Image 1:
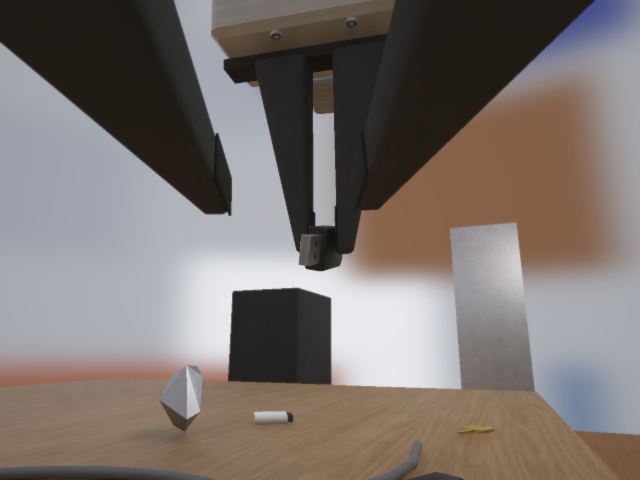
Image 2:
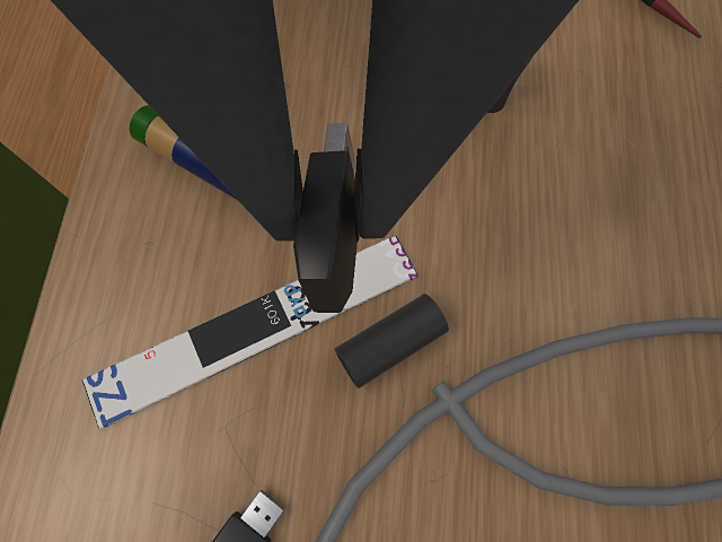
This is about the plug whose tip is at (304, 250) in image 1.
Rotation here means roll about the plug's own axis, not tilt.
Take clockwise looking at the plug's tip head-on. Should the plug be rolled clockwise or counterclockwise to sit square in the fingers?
counterclockwise
